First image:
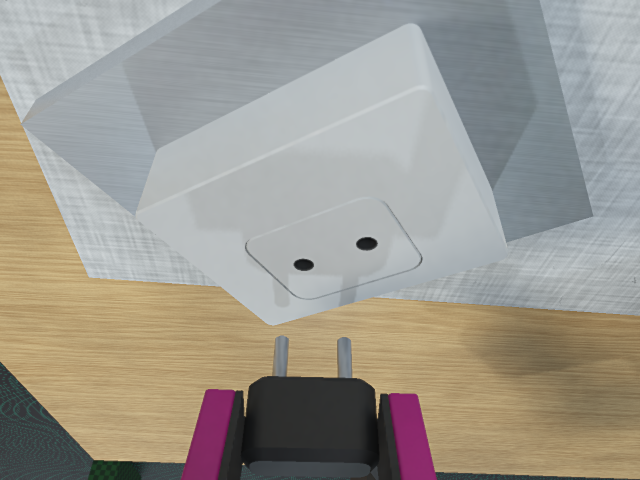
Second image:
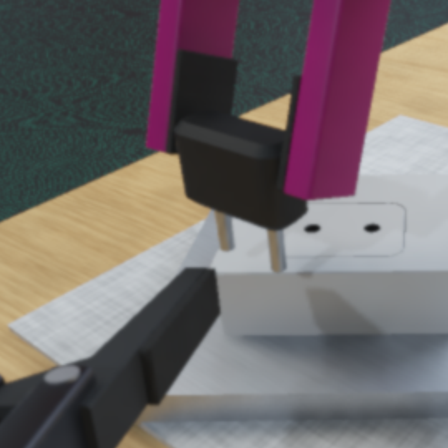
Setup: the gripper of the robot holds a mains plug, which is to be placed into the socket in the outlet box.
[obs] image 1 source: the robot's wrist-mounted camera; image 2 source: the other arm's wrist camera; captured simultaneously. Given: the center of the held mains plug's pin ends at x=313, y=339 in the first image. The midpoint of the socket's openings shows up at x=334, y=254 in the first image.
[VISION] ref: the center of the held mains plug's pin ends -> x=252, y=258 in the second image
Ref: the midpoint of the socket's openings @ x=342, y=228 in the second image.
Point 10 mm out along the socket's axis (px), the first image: x=334, y=285
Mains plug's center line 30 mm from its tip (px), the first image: x=310, y=435
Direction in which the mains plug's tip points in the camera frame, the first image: [0.01, -0.73, 0.68]
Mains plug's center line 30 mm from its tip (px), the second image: x=240, y=159
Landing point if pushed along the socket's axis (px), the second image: x=256, y=278
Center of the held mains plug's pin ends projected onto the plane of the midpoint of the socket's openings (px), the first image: x=313, y=319
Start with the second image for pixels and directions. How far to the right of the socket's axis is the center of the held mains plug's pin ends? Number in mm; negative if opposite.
-27.0
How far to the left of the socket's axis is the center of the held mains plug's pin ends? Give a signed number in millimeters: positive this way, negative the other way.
27.0
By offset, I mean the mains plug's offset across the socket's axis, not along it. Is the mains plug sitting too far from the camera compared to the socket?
No
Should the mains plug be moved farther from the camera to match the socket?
Yes
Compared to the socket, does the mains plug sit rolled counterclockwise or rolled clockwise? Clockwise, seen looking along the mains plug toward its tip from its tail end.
Clockwise
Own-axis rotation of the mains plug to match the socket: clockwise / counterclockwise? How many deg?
Counterclockwise, 31°
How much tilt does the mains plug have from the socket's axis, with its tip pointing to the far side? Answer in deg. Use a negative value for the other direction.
-2
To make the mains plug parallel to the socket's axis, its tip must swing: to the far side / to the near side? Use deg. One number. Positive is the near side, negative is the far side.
-2
